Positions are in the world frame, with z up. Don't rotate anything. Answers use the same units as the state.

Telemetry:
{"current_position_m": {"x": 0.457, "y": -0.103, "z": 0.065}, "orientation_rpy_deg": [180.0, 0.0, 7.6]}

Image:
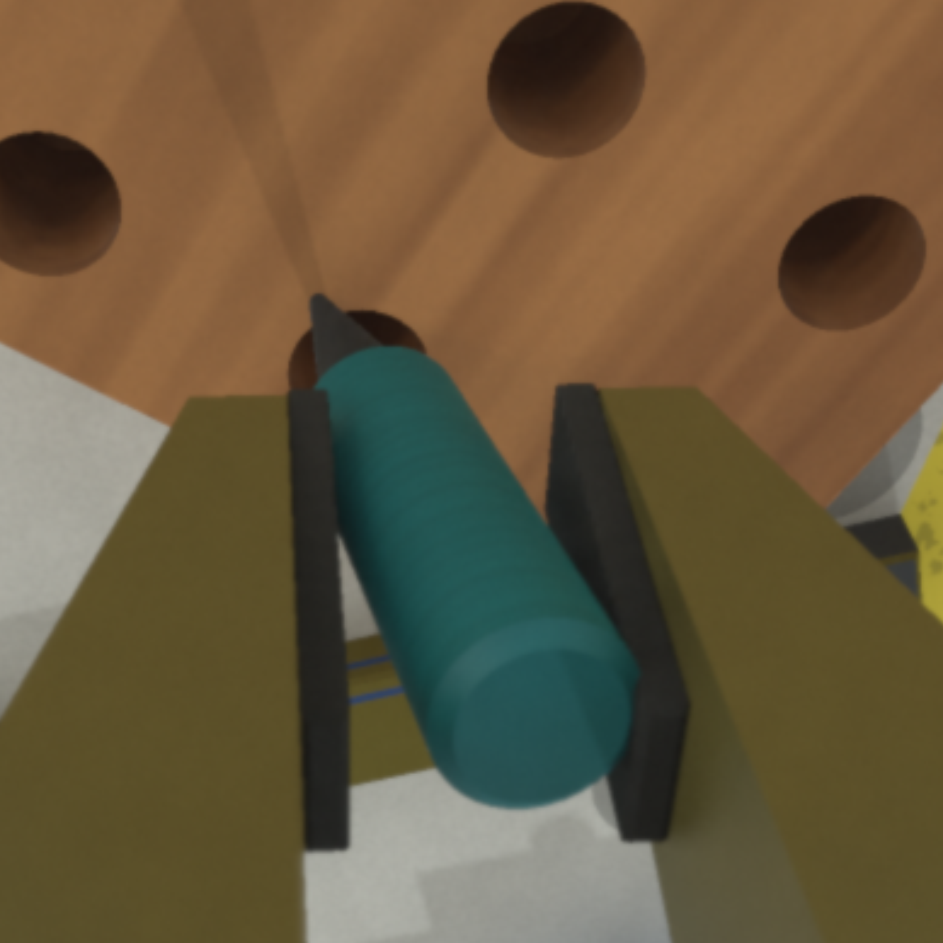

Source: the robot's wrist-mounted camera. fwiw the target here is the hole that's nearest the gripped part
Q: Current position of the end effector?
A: {"x": 0.457, "y": -0.103, "z": 0.065}
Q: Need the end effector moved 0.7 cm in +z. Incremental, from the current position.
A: {"x": 0.000, "y": 0.000, "z": 0.007}
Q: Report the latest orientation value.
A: [180.0, 0.0, 7.6]
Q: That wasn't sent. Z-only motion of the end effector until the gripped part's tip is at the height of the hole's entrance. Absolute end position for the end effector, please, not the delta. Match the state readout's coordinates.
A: {"x": 0.457, "y": -0.103, "z": 0.065}
